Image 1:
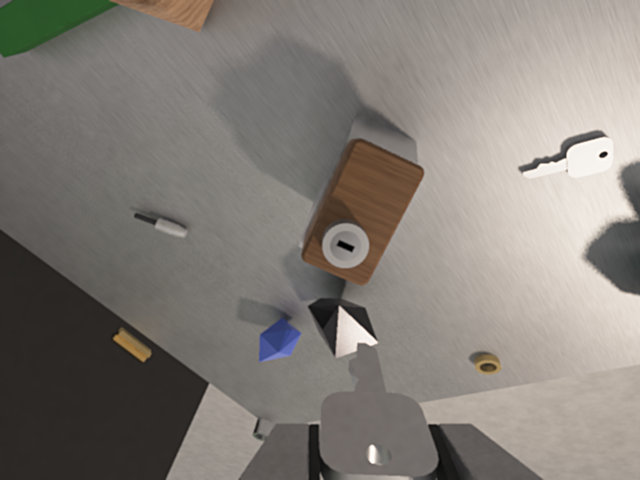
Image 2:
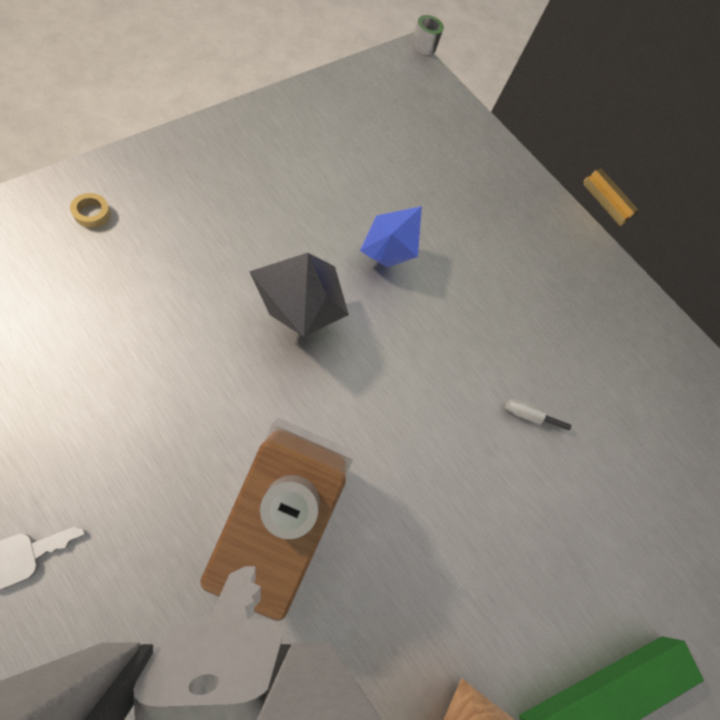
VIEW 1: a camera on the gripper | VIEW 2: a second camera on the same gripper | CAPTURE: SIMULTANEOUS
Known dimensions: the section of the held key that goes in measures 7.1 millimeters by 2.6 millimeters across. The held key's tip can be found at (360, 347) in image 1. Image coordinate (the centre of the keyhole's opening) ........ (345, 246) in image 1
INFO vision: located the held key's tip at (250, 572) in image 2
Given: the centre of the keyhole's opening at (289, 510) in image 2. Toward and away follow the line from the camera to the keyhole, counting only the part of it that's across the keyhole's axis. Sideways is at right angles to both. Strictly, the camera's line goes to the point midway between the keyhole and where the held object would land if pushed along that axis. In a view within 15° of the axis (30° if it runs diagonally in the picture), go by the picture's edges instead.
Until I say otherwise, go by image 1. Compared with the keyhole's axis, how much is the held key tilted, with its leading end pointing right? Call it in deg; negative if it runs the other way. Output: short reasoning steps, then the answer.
Leading end at (360, 347)
30 mm back along its center line: (374, 439)
If it were straight, that would be at (378, 443)
The difference has a component of 3.3 px left
At about 5.76 px/mm, that's 3.3 / 5.76 = 0.6 mm
Its rear end leans asin(0.6 / 30) = 1° that way, so its leading end points right
Final answer: +1

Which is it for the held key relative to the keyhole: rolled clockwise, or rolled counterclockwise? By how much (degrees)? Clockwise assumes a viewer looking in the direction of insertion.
counterclockwise, 24 degrees

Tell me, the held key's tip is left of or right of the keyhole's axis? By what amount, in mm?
left, 1.5 mm

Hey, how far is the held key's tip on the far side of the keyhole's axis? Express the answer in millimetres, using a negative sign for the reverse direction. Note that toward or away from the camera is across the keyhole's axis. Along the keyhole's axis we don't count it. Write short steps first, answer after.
Image 1: leading end at (360, 347), keyhole at (345, 246)
Image 2: leading end at (250, 572), keyhole at (289, 510)
Let g be the gap along the axis, d the offset away from image 1's camera, and s the offset to the right in image 1
s ≈ -1.5 mm
In image 1 it looks 25.9 mm out along the axis: 0.29 g + 0.96 d + 0.02 s = 25.9
In image 2 it looks 14.2 mm out along the axis: 0.34 g - 0.79 d + 0.51 s = 14.2
Solving: g = 62.7 mm, d = 8.1 mm
Final answer: +8.1

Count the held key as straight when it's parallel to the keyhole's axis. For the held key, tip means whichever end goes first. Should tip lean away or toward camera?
toward

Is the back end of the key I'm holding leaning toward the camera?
Yes.
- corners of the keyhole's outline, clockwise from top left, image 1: (339, 239), (355, 246), (352, 252), (336, 245)
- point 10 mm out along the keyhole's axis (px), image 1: (347, 253)
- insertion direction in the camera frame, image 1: [0.02, -0.25, 0.97]
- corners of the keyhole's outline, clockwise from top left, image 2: (280, 502), (300, 510), (297, 518), (277, 510)
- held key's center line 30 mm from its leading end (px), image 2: (213, 671)
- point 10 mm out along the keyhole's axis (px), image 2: (285, 521)
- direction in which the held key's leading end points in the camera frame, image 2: [-0.05, -0.05, 1.00]
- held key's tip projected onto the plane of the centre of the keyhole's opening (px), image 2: (288, 487)
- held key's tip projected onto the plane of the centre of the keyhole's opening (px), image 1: (345, 264)

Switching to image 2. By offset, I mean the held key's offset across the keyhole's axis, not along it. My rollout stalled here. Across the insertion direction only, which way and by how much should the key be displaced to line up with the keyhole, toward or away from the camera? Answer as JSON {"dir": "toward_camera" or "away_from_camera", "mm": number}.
{"dir": "away_from_camera", "mm": 7.3}

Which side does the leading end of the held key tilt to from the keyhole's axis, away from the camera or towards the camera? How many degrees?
towards, 1 degree
